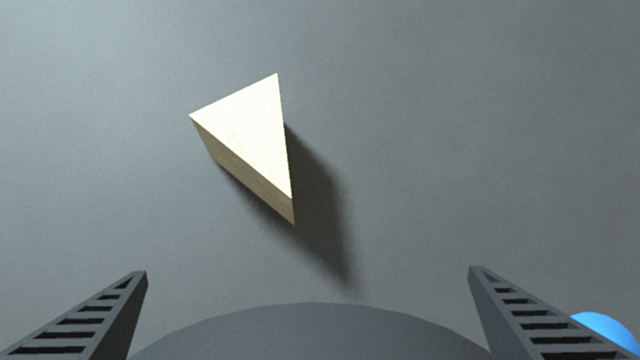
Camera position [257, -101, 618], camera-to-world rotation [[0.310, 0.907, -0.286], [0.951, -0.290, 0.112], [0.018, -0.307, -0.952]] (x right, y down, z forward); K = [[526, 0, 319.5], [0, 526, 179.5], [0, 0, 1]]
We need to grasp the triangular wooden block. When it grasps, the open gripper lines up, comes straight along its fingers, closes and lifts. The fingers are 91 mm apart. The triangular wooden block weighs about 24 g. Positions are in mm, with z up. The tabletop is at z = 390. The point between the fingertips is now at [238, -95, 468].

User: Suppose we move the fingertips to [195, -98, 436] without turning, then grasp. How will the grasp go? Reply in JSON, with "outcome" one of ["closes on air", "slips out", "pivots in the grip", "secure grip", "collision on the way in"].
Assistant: {"outcome": "slips out"}

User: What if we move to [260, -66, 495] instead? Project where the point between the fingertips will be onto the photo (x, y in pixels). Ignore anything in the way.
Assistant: [457, 313]

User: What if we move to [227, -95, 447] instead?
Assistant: [300, 249]

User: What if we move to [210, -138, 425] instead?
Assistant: [175, 252]

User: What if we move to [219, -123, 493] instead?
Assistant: [175, 220]

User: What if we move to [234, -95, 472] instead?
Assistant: [304, 259]

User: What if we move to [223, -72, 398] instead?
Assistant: [351, 246]
